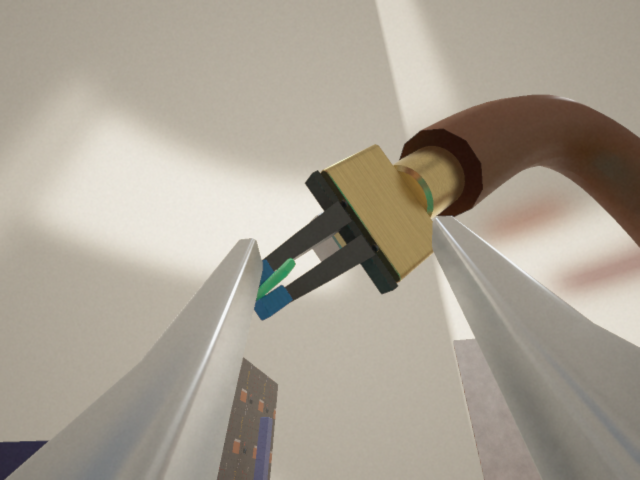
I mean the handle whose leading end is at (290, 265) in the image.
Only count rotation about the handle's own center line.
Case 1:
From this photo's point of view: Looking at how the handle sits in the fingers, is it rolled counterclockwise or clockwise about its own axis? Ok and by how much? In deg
17° counterclockwise
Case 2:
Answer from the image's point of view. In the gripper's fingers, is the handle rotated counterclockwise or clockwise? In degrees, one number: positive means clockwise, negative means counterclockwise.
-17
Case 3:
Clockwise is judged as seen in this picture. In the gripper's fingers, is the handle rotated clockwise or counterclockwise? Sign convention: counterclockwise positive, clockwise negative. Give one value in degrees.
17
